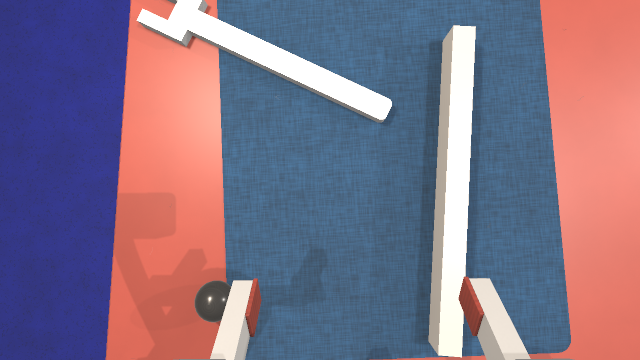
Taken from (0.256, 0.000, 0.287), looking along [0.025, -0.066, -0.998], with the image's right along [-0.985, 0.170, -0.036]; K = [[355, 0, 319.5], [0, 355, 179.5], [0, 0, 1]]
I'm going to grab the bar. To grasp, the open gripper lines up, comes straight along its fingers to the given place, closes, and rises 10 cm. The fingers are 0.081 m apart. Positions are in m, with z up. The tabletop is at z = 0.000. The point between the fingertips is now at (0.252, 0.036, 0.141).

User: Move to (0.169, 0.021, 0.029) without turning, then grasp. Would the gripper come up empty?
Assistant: Yes
